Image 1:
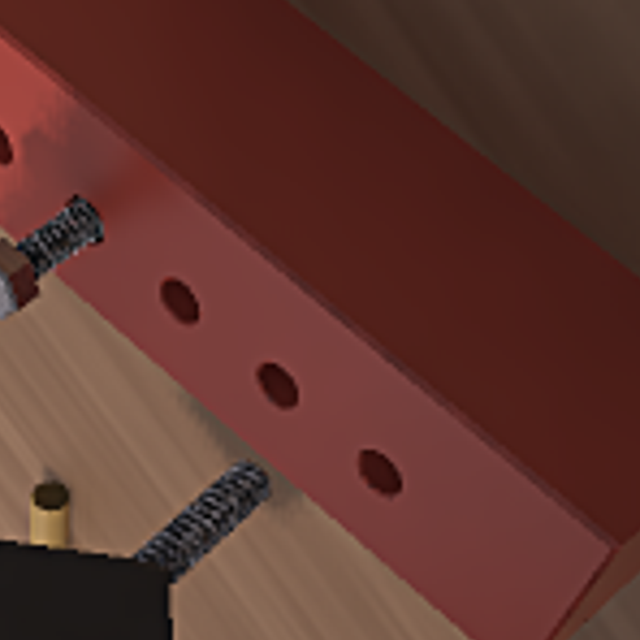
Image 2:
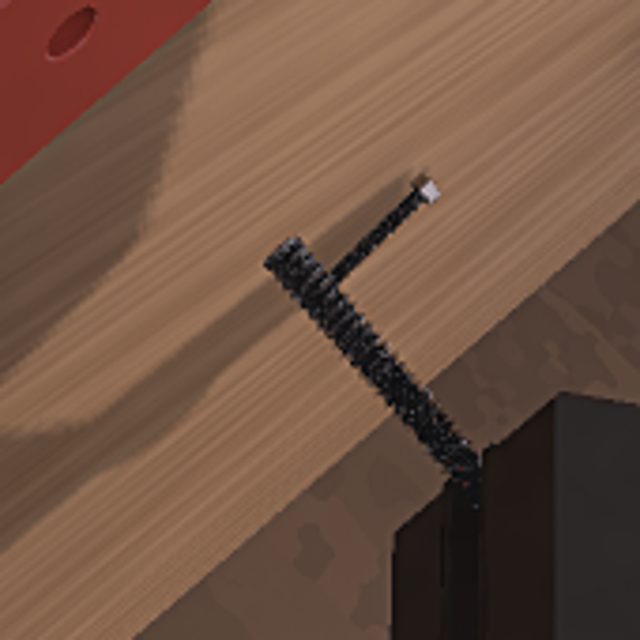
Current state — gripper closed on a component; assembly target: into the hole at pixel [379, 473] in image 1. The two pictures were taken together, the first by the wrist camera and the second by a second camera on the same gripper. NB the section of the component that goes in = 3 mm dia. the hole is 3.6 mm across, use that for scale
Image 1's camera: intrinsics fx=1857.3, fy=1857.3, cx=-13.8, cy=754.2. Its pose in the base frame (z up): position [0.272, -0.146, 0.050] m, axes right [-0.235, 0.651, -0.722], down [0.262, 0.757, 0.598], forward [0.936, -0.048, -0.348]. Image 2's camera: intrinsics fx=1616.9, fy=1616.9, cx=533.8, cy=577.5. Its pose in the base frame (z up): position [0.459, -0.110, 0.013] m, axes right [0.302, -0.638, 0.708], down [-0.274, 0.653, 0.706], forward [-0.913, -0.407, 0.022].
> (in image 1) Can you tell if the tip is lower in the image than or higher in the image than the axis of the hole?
higher

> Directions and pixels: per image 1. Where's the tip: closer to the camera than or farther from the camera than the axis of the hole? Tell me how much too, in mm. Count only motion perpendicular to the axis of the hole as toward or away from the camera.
closer, 9.5 mm

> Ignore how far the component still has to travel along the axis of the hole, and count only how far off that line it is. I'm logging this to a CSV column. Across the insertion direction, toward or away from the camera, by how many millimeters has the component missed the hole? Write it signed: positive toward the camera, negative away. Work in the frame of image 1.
9.5

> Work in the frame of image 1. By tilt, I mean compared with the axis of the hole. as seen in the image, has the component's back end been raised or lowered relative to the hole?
it's been lowered.

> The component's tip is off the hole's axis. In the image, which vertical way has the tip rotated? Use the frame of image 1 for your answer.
Up
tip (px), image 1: (253, 479)
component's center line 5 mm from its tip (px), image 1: (202, 525)
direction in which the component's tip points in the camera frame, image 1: [0.67, -0.61, 0.43]
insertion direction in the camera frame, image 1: [0.72, -0.60, 0.35]
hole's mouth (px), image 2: (73, 34)
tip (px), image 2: (280, 249)
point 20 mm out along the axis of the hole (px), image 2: (333, 294)
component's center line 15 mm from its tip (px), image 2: (439, 436)
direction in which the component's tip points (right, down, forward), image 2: [-0.65, -0.76, -0.08]
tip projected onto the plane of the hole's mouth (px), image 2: (120, 90)
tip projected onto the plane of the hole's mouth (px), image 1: (401, 359)

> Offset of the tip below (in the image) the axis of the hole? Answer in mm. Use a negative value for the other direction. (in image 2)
0.4

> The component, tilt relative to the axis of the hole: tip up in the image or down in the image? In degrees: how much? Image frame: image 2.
up, 5°

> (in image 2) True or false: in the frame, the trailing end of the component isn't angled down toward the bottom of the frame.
False
